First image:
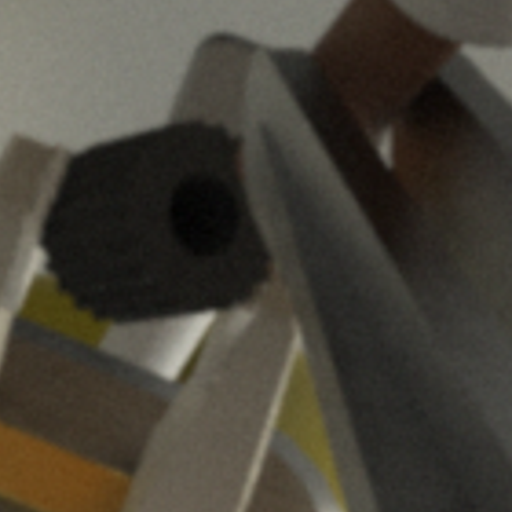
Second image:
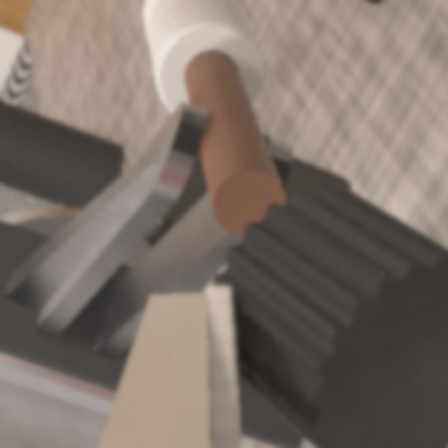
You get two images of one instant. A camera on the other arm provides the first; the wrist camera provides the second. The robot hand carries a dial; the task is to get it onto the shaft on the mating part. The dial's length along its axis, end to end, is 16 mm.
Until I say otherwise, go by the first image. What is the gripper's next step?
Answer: Tilt the dial's rear end 22 degrees right and 9 degrees down in the image, pivoting on its leading end. Move the dial 4.2 mm down in the image. Then slide it straight on.

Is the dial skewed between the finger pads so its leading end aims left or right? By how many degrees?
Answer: right, 28 degrees

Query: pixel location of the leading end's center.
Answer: [204, 215]

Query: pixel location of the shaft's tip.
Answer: [283, 165]

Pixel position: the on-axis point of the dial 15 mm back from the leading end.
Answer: [117, 232]

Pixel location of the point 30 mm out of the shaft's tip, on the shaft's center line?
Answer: [198, 264]

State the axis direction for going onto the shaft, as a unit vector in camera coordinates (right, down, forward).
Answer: [0.08, -0.32, -0.94]

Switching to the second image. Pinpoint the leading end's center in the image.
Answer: [304, 288]

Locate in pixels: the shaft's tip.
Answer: [249, 203]

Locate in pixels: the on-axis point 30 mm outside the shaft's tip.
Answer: [290, 342]

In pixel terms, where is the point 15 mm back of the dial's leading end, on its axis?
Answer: [411, 369]

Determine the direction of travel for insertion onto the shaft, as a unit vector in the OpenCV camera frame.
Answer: [-0.10, -0.40, 0.91]

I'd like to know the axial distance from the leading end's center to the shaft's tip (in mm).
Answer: 28.0 mm

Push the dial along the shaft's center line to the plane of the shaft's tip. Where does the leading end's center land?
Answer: [262, 168]

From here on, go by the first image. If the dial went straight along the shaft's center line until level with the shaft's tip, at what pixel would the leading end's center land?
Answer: [283, 116]

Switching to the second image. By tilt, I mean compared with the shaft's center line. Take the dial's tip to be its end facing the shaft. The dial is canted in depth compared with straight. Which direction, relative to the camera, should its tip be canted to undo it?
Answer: Away from the camera

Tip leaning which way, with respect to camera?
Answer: Toward the camera.

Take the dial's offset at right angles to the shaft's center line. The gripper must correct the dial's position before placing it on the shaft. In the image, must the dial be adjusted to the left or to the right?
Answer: To the left

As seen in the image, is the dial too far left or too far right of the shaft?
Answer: Too far right
